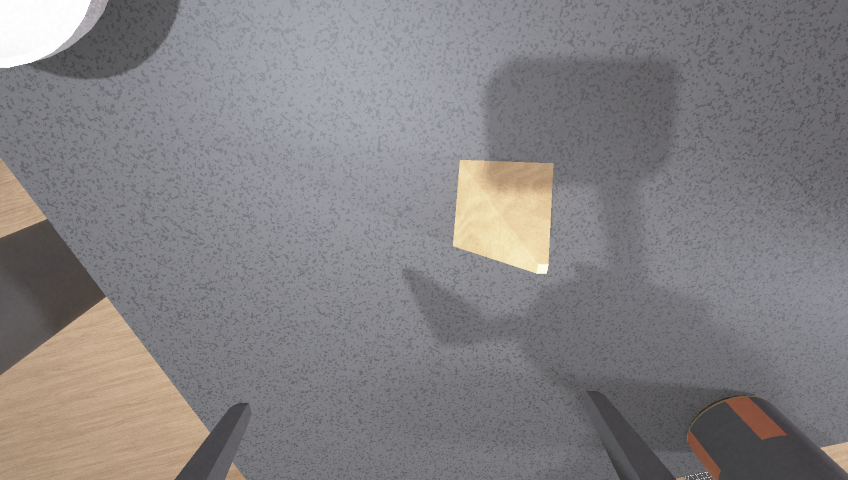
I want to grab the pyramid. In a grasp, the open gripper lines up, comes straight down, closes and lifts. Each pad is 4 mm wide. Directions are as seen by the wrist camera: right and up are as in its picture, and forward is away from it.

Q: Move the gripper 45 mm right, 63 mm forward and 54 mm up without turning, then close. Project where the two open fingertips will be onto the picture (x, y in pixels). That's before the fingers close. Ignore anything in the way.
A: (430, 207) and (628, 203)

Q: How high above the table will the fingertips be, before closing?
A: 54 mm

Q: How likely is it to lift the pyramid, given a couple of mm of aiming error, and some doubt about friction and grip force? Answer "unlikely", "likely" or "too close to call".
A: unlikely
